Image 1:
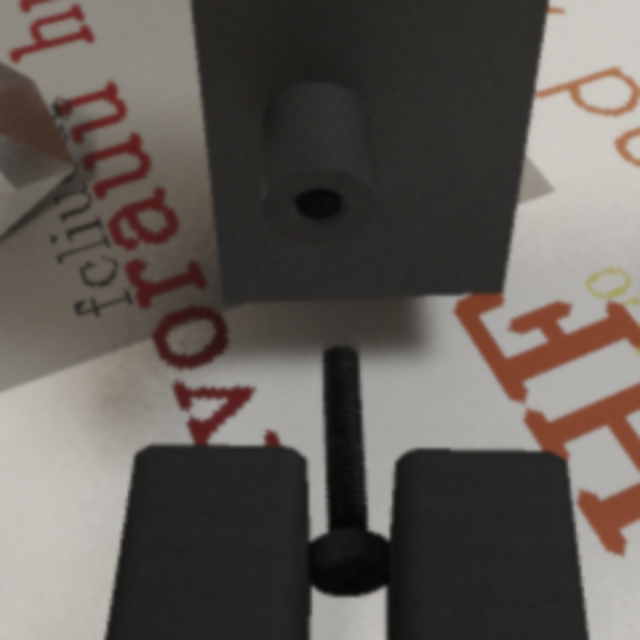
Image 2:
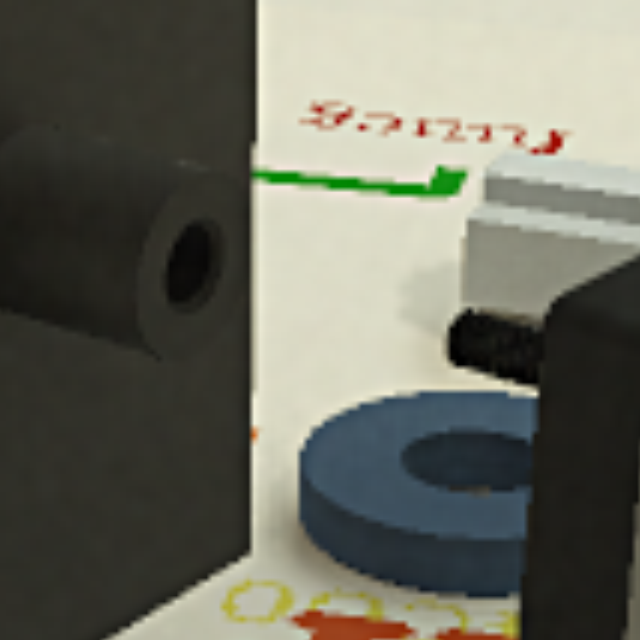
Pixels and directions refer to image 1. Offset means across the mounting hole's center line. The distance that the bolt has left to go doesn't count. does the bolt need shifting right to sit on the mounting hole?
no
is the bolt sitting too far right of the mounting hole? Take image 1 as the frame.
yes
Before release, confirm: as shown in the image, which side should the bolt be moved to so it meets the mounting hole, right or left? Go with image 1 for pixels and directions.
Left
